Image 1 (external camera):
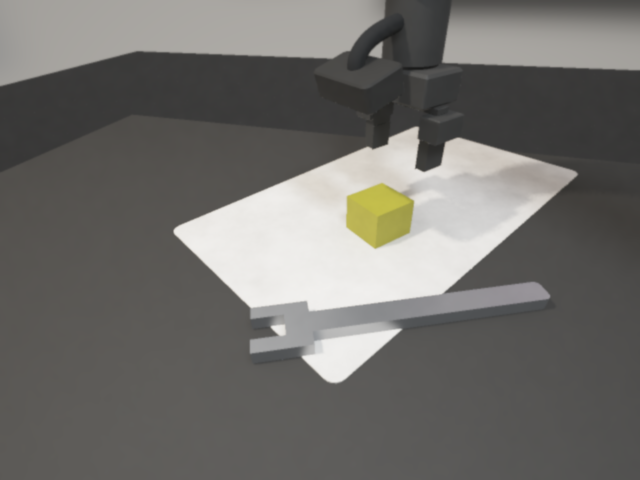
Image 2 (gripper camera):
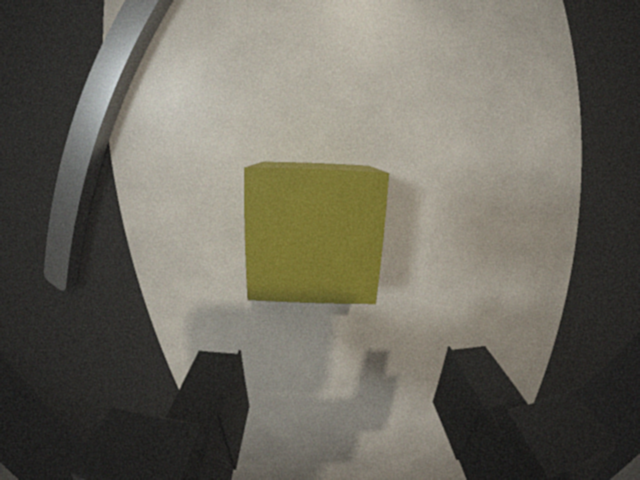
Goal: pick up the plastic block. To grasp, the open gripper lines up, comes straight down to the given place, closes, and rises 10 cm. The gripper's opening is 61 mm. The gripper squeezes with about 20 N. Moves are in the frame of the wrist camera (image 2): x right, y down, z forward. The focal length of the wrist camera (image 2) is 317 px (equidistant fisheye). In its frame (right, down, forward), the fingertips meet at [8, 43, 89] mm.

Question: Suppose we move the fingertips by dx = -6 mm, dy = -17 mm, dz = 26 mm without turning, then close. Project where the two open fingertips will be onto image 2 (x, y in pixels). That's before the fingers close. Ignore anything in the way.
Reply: [243, 309] and [404, 310]

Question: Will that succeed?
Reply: No
